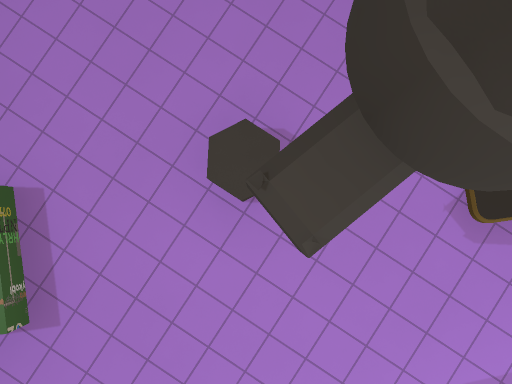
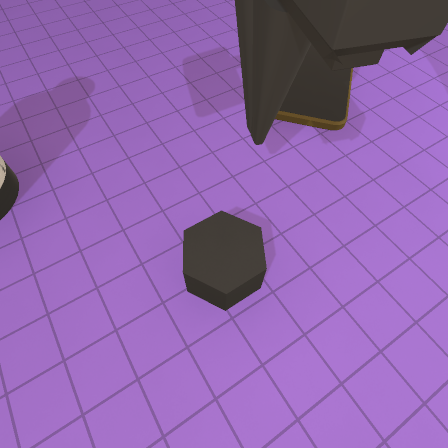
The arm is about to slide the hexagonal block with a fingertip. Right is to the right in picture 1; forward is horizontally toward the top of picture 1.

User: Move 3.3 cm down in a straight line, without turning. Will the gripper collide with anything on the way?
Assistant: No.
